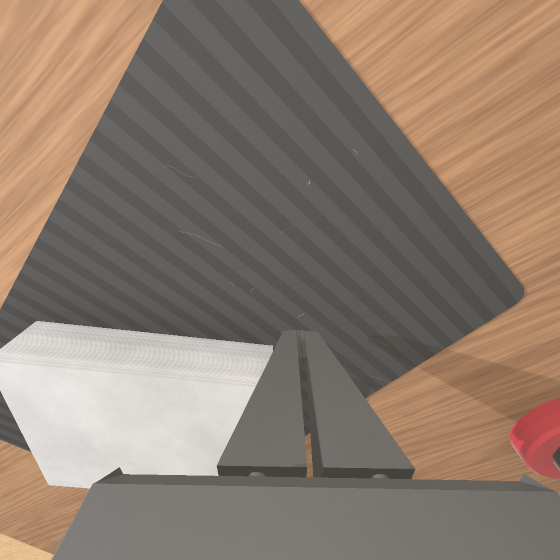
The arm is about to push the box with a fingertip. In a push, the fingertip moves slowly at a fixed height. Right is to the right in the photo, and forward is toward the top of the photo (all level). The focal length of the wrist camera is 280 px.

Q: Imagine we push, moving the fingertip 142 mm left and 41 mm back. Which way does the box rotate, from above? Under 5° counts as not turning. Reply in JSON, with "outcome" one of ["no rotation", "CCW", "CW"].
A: {"outcome": "CCW"}

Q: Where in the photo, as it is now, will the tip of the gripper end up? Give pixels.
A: (86, 378)

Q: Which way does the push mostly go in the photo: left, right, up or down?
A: left

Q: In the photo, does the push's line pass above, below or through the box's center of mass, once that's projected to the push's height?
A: Above it

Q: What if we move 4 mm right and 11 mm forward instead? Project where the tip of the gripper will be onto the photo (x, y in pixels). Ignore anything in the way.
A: (307, 317)

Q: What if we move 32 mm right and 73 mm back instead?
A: (340, 414)

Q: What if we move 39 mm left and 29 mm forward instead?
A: (231, 291)
